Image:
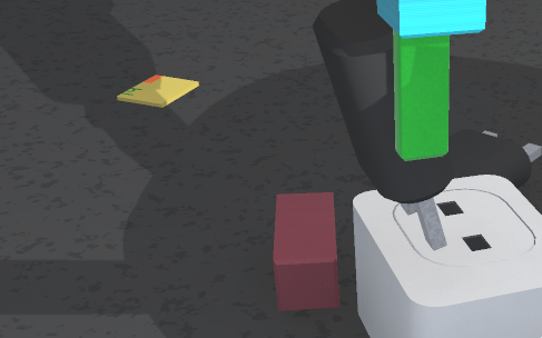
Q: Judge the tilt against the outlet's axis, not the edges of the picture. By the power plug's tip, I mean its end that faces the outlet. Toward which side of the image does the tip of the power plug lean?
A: Right
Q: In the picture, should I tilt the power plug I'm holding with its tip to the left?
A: Yes
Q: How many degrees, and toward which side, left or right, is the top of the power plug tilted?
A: 14 degrees, left
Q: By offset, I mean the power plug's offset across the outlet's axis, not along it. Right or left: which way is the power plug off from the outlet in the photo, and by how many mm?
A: Left, 11.2 mm
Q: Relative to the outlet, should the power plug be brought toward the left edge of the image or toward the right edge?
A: It should be brought toward the right edge.
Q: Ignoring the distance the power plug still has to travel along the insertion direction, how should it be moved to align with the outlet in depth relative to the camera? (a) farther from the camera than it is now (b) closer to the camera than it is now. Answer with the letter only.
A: a
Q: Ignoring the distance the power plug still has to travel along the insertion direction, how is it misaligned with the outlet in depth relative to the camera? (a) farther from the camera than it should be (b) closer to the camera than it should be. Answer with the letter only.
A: b
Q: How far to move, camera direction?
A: 16.7 mm away from the camera.
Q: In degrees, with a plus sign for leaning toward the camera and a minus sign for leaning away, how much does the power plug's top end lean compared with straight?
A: +3°
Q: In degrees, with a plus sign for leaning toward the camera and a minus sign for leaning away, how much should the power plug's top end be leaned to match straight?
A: -3°
